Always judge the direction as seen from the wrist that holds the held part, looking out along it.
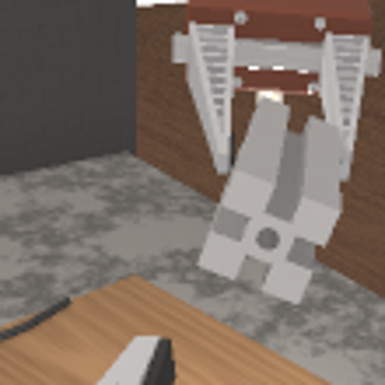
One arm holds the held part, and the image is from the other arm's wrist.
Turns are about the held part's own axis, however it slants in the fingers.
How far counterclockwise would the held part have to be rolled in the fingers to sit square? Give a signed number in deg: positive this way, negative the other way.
-18
